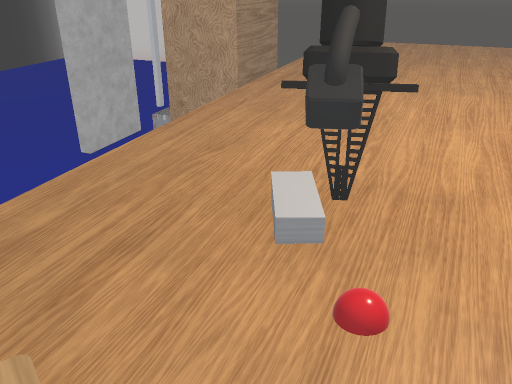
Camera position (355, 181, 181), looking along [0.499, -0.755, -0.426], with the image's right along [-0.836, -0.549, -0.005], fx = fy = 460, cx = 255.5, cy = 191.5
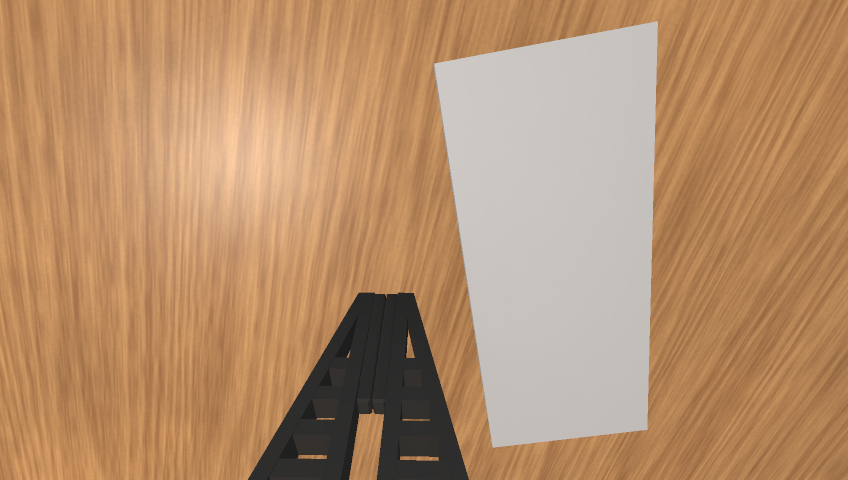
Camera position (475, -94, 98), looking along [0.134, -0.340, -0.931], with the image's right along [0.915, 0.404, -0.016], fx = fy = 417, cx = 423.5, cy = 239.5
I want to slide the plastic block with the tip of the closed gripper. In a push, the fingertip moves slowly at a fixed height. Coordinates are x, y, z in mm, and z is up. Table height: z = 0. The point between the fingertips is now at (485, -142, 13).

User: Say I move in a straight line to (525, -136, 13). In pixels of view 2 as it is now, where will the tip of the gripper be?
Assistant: (547, 340)

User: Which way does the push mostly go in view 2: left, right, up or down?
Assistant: right

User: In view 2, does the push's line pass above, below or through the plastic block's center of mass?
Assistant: Below it

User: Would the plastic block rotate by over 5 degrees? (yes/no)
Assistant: yes

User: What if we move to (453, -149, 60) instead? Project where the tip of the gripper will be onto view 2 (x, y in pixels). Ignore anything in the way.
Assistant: (89, 440)

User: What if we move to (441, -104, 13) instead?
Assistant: (245, 53)

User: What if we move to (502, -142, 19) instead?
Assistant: (454, 340)
